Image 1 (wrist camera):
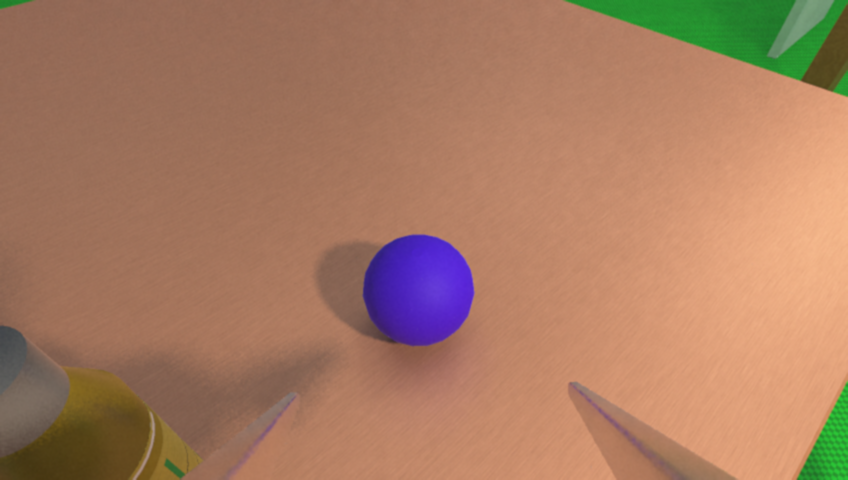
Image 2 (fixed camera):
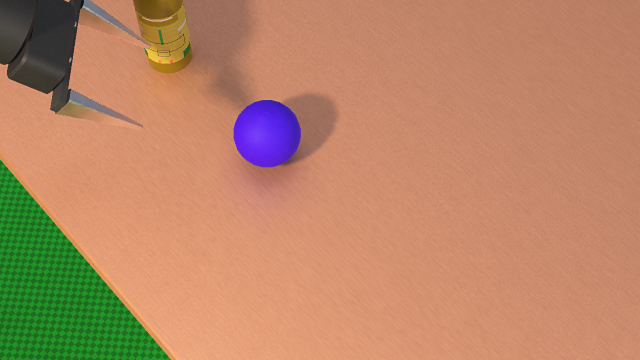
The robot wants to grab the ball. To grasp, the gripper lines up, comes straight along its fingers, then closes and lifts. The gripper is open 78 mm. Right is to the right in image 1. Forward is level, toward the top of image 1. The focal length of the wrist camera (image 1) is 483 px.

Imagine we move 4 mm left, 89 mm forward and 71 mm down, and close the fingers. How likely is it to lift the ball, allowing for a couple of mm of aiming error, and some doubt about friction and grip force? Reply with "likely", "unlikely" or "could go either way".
likely
